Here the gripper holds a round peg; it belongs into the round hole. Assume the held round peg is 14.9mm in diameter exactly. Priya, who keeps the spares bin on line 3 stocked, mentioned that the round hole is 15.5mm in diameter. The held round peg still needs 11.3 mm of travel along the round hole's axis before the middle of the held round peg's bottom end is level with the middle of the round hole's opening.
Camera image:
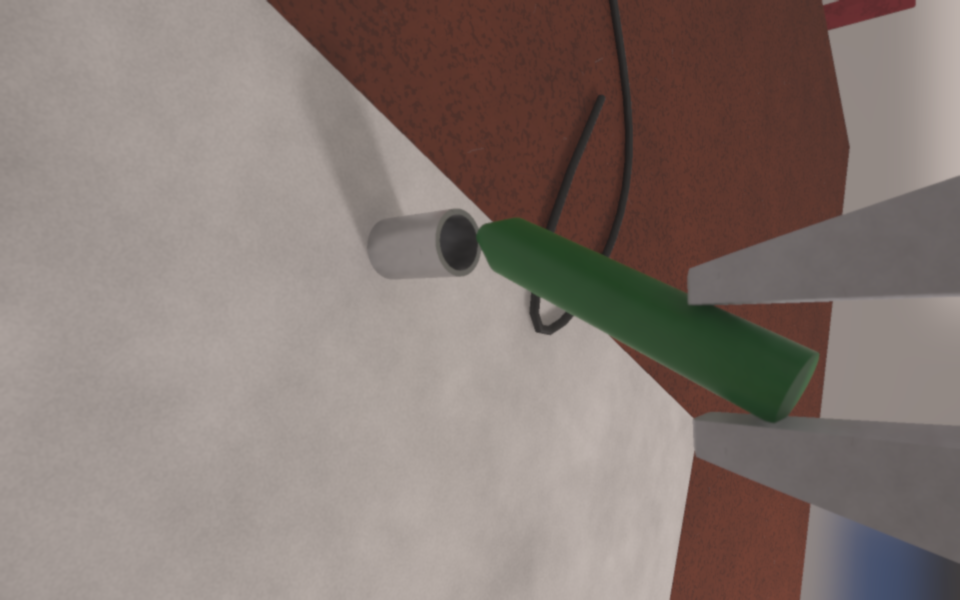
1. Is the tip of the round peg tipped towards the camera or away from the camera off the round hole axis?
Away
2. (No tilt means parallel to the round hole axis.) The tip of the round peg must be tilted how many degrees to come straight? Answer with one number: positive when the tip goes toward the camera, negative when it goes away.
+5°
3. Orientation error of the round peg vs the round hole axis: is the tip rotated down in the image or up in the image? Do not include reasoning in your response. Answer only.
Up
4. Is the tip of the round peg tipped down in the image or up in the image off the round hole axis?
Up
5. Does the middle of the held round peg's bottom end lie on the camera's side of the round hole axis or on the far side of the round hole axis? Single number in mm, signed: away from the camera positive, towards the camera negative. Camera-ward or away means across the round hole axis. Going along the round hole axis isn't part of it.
-3
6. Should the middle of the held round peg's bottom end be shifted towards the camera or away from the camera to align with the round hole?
Away
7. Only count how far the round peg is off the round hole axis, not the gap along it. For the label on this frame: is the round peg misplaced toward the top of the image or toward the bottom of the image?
Top
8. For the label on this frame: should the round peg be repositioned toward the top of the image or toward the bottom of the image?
Bottom
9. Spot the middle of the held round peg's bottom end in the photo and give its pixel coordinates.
[484, 233]
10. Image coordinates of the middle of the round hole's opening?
[459, 242]
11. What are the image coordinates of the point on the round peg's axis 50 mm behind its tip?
[651, 317]
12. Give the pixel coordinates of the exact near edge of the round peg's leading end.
[476, 233]
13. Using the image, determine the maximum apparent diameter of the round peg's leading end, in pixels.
22 px
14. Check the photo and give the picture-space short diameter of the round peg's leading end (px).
14 px
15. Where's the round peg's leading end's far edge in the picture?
[492, 233]
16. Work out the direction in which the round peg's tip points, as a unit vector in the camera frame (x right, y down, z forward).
[-0.68, -0.41, 0.61]
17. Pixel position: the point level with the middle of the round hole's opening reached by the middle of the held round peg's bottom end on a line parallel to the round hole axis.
[452, 236]
